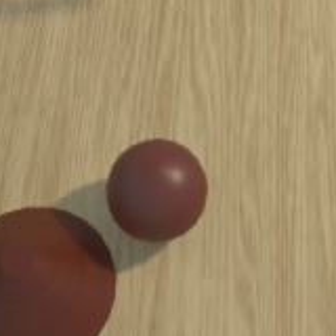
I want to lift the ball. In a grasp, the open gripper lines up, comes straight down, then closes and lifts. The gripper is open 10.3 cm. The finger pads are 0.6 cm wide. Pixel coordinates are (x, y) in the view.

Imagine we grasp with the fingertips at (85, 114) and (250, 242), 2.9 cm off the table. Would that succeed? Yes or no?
Yes
